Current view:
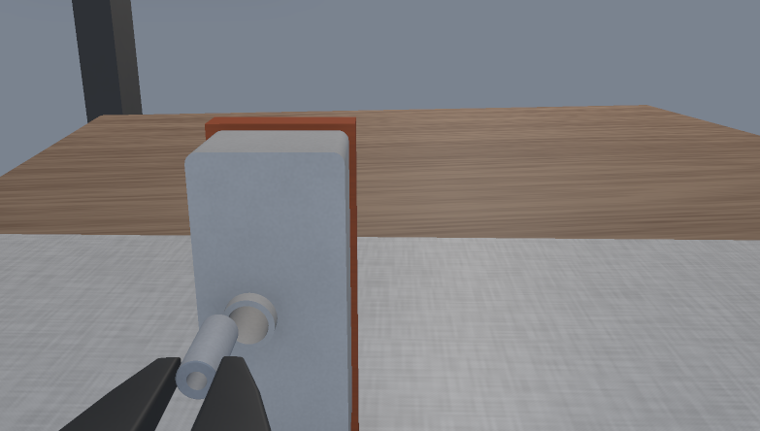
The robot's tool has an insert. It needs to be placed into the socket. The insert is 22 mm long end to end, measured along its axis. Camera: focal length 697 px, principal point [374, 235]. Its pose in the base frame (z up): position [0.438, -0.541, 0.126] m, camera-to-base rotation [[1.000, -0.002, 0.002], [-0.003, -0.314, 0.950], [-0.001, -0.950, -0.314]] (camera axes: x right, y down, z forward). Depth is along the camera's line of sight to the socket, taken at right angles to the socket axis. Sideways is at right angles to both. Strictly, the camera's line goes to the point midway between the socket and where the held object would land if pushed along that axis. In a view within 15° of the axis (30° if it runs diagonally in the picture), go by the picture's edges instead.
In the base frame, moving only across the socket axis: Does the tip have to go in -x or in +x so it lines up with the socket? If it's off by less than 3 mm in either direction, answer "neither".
+x

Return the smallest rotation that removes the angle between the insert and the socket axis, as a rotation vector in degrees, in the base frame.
[1, 0, -1]

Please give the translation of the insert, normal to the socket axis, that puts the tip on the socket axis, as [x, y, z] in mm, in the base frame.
[5.6, 0.0, 0.0]

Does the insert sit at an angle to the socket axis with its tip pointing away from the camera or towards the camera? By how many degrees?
away, 1°

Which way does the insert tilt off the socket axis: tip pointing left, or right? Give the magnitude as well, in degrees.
0°

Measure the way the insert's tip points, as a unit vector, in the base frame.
[-0.01, 1.00, -0.02]
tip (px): [219, 331]
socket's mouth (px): [247, 325]
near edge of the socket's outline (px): [255, 307]
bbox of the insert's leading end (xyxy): [200, 314, 238, 348]
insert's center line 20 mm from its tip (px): [198, 376]
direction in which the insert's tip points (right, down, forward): [-0.01, -0.30, 0.95]
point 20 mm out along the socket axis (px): [230, 369]
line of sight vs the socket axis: 27°
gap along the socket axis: 3 mm
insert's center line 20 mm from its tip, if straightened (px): [198, 377]
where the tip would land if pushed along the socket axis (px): [222, 325]
